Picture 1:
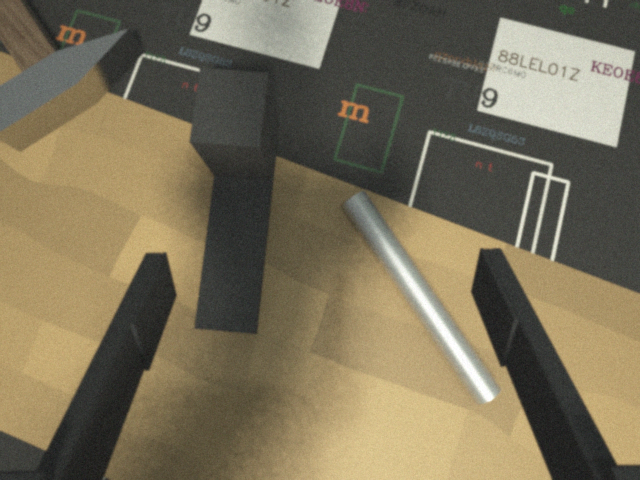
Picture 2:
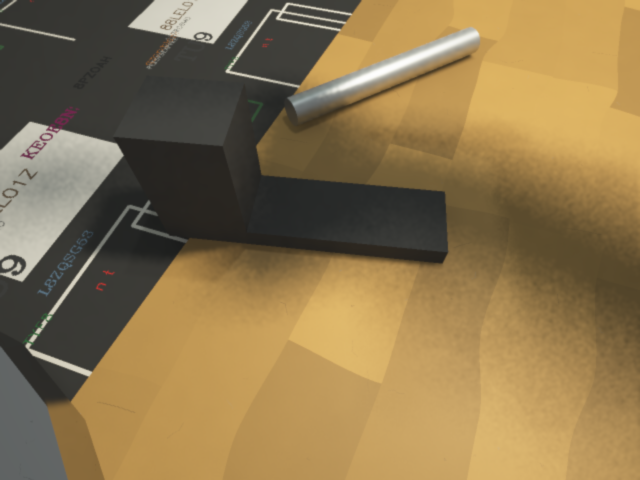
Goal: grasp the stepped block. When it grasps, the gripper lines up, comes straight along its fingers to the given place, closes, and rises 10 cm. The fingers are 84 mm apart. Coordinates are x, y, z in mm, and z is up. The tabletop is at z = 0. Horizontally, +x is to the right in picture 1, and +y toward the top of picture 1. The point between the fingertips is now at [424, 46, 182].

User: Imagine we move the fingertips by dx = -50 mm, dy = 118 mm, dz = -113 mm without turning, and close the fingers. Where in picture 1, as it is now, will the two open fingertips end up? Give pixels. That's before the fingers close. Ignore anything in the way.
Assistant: [157, 84] and [308, 82]

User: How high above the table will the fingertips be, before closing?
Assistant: 69 mm

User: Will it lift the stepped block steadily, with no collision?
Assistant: Yes.

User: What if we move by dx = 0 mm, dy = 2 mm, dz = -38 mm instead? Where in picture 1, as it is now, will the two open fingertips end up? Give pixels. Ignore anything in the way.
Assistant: [205, 281] and [441, 278]

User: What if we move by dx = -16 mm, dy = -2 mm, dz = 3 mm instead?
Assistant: [110, 278] and [421, 274]

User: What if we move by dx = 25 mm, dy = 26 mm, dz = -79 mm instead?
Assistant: [285, 236] and [473, 233]

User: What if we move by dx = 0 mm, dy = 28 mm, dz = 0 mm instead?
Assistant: [177, 177] and [469, 173]
